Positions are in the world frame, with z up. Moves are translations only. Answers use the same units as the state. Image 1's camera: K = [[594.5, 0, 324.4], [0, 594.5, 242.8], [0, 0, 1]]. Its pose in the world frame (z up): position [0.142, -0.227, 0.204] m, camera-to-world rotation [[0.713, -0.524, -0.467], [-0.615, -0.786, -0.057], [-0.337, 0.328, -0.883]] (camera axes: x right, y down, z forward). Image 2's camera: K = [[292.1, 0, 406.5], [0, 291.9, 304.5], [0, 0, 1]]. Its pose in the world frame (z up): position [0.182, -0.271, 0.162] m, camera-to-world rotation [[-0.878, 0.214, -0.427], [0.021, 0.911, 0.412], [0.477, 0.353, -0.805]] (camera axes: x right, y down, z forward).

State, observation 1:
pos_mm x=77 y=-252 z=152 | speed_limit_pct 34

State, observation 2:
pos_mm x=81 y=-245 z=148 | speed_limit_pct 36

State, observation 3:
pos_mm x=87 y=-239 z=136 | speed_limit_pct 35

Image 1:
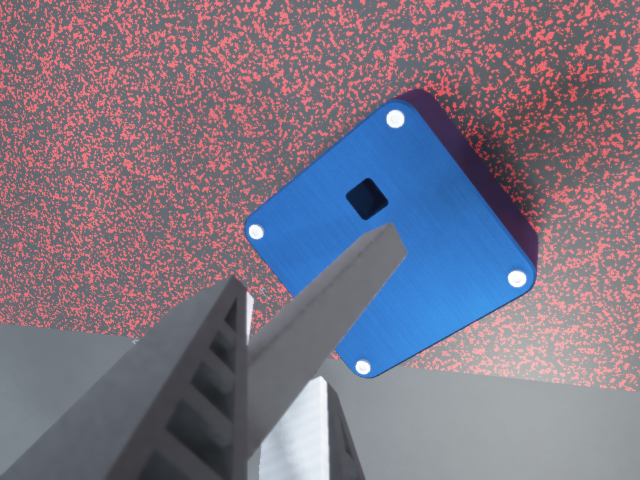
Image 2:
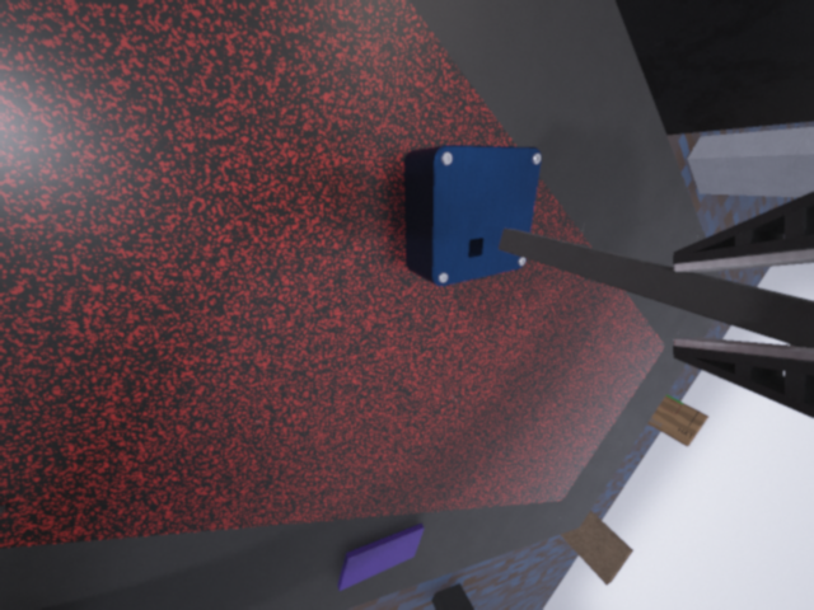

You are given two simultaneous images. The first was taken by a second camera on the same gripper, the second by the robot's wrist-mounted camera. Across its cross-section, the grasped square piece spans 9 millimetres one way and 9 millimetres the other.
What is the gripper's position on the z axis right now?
136 mm

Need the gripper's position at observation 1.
x=77 y=-252 z=152

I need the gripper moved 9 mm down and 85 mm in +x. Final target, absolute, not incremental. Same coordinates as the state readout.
x=172 y=-239 z=127
